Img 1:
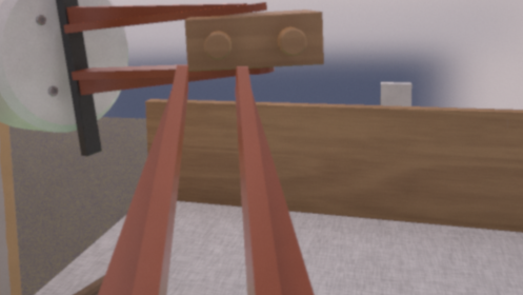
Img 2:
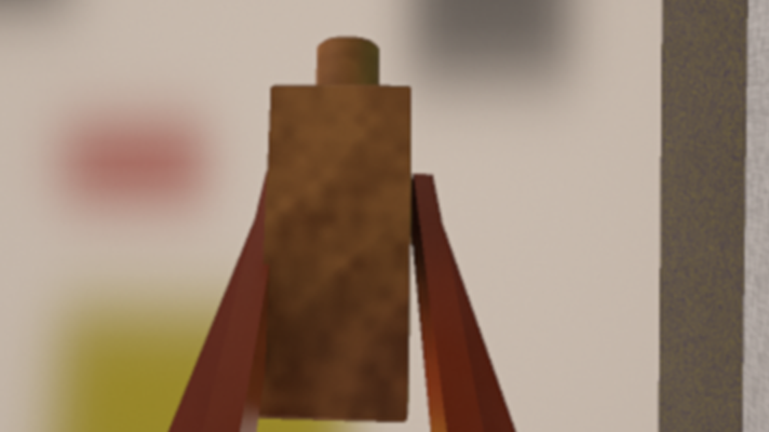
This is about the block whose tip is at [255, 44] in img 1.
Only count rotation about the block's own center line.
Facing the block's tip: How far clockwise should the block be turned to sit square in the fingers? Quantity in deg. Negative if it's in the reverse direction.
-4.2

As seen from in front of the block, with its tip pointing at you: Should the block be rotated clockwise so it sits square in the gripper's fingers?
No

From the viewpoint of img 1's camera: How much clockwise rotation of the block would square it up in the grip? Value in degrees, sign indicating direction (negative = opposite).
-4.2

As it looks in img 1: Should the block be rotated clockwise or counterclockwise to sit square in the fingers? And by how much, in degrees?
Counterclockwise, 4.2°
